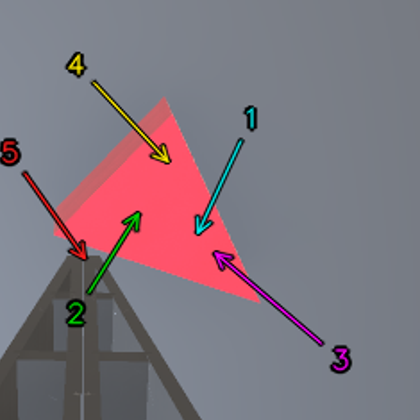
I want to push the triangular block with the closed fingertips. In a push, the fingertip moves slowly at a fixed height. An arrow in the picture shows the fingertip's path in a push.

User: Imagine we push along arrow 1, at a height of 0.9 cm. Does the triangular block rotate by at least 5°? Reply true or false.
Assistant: true
